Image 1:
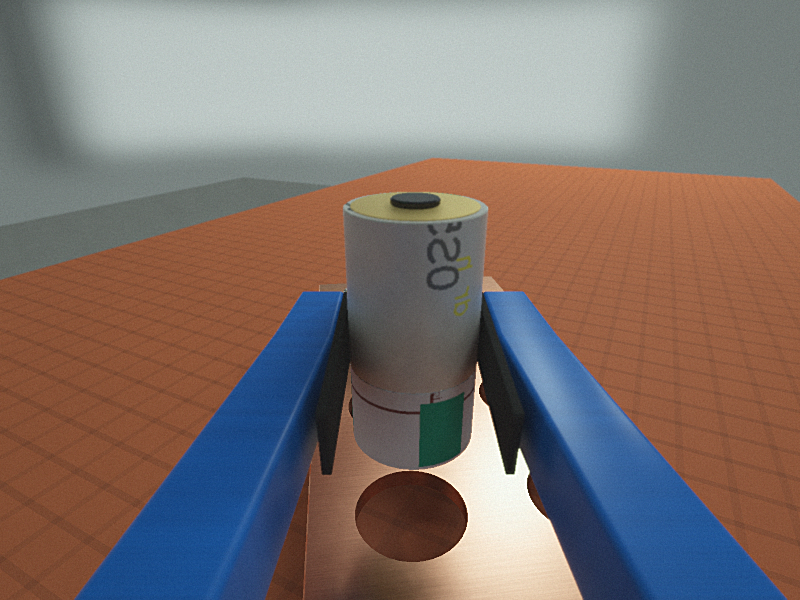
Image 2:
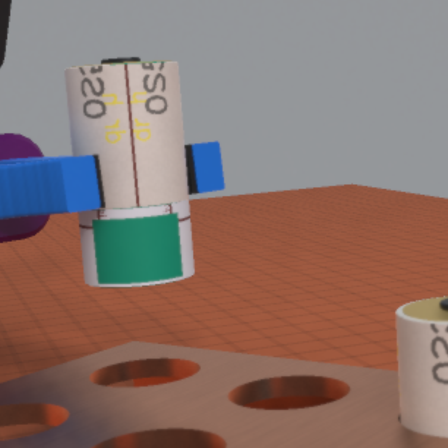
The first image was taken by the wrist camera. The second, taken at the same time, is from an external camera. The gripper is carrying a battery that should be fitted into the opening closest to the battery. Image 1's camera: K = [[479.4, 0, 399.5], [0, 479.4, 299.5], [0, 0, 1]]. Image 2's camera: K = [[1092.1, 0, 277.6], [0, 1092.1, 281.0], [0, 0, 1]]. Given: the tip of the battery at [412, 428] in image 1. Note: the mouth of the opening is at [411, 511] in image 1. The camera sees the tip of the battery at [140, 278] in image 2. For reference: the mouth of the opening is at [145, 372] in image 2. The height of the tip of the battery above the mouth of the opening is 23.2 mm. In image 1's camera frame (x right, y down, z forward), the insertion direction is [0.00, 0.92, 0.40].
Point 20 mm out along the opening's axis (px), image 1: [412, 444]
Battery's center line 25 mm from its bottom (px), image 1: [413, 328]
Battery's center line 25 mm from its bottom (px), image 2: [130, 173]
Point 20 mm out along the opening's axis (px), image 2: [137, 291]
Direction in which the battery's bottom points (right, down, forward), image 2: [0.07, 0.98, 0.17]
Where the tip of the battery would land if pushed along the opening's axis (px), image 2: [148, 372]
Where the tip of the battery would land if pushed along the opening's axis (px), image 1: [411, 506]
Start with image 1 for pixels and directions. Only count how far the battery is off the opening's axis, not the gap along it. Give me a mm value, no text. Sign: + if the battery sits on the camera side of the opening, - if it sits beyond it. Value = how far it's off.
-1.4
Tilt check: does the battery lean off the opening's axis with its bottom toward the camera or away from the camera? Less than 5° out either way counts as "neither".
neither
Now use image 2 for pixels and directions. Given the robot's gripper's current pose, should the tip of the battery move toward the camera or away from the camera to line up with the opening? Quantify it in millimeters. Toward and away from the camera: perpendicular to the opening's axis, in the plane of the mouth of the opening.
1.1 mm away
